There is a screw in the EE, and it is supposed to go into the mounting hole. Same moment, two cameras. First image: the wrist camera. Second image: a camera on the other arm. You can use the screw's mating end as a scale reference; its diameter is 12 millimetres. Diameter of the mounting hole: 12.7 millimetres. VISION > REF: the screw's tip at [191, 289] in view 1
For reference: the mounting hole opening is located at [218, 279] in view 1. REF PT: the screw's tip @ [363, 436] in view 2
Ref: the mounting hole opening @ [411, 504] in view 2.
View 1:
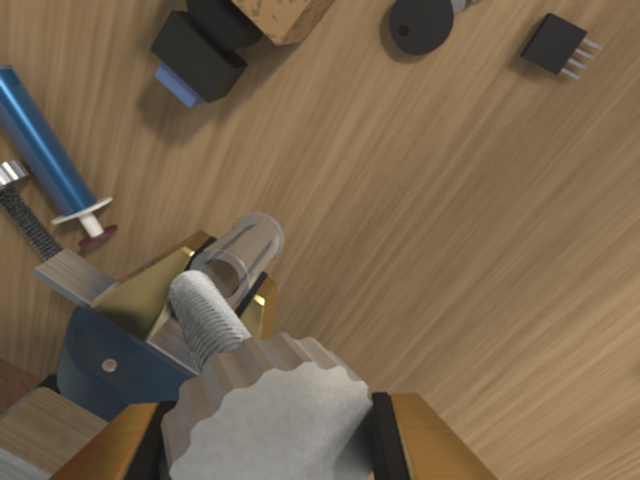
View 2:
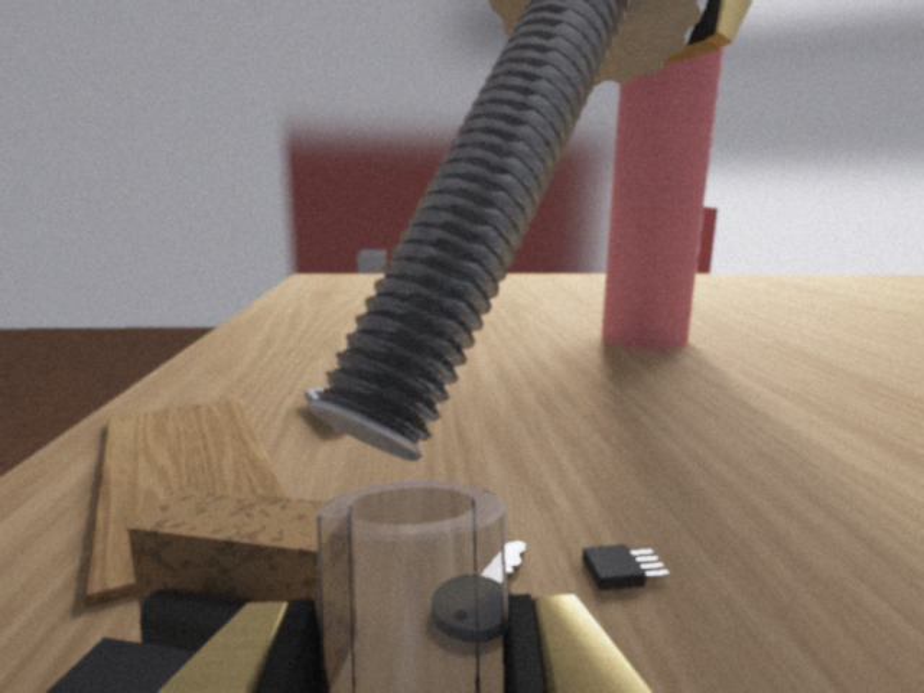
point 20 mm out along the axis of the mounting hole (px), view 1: [190, 309]
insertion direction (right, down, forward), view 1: [0.10, -0.27, 0.96]
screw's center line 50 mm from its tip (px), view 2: [553, 59]
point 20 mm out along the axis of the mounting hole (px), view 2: [406, 303]
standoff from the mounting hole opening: 7.5 mm
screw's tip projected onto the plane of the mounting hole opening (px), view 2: [365, 515]
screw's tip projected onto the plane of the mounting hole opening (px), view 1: [201, 280]
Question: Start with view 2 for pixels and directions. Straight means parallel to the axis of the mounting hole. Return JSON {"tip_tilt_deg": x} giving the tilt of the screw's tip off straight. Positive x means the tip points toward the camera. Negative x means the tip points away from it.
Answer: {"tip_tilt_deg": 18}
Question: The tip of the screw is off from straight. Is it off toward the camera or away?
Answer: toward
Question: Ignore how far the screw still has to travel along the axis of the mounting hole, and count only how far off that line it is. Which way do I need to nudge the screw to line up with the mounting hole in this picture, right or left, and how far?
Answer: Right, 4.5 mm
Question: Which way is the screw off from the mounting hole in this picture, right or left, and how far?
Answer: Left, 4.5 mm
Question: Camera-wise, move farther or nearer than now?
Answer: Farther
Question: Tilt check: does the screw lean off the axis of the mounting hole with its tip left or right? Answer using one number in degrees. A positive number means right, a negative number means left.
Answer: -28
